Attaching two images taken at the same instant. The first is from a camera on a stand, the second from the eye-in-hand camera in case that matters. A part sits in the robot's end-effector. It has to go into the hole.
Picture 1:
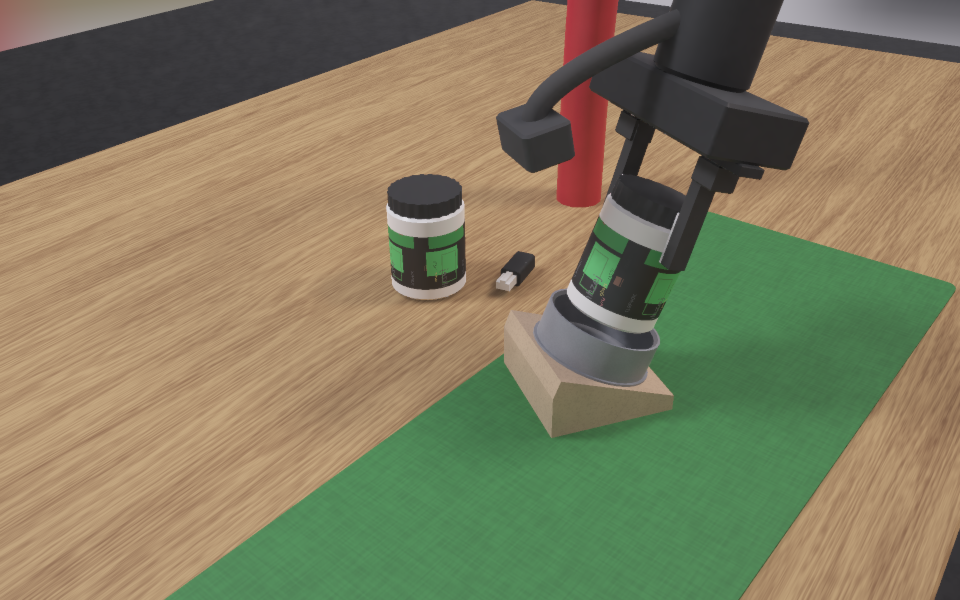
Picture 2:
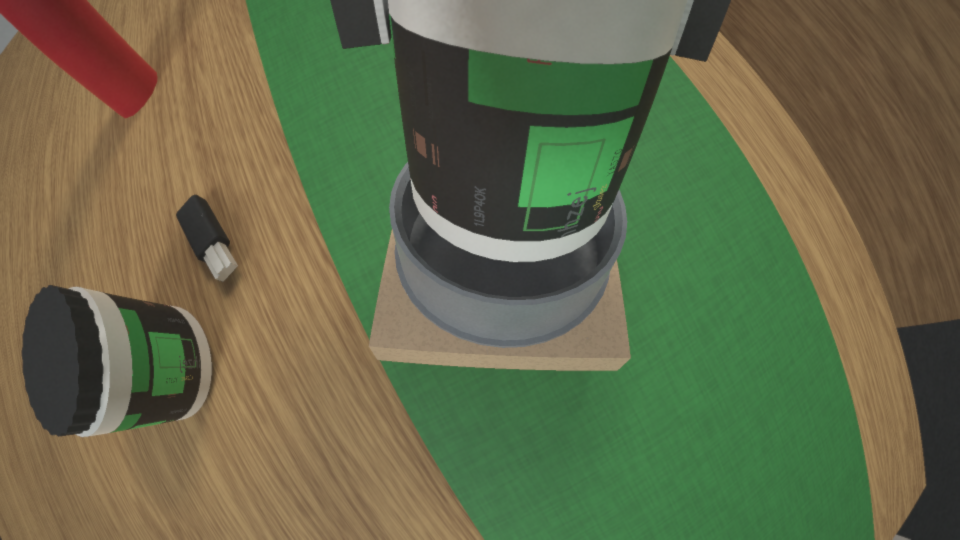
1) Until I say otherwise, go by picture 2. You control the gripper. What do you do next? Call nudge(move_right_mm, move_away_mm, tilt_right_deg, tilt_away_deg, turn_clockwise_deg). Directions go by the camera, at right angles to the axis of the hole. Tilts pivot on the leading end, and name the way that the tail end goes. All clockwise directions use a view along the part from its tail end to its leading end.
nudge(0.0, 0.0, 0, 0, 0)

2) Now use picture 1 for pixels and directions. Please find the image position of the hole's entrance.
[605, 318]

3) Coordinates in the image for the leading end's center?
[609, 309]

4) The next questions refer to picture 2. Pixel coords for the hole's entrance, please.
[510, 196]

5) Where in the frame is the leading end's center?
[512, 182]

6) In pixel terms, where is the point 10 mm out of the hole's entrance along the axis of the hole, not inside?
[513, 174]

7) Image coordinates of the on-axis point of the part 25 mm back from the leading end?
[520, 115]

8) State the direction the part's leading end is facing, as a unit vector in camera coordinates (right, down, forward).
[-0.03, 0.53, 0.85]

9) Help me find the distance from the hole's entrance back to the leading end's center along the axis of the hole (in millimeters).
6.4

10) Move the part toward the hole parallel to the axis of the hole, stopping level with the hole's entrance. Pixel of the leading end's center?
[510, 196]

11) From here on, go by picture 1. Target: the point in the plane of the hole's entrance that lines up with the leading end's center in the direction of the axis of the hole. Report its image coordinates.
[605, 318]
